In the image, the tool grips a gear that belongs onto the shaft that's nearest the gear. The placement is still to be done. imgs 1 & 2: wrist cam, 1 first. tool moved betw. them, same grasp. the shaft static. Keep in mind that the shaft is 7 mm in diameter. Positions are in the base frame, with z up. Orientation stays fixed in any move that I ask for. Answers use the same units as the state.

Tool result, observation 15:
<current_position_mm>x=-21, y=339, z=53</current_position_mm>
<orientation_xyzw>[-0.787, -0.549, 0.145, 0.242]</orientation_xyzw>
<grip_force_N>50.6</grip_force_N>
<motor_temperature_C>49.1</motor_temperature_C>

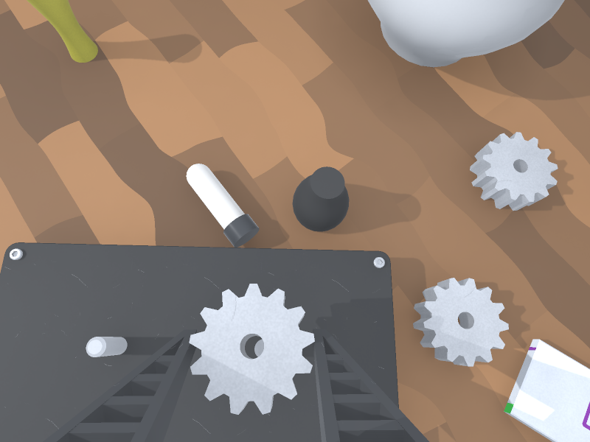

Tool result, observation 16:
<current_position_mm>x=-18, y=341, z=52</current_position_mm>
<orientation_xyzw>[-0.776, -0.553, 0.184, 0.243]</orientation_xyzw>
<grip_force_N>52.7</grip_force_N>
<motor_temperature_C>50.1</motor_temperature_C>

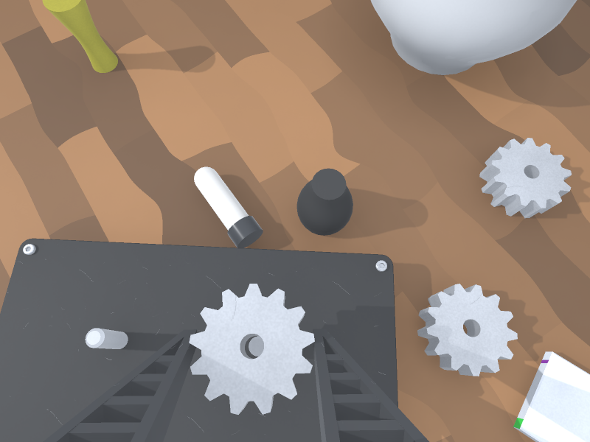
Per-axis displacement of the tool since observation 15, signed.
x=3, y=2, z=-1

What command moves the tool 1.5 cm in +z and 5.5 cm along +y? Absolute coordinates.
x=-18, y=396, z=67
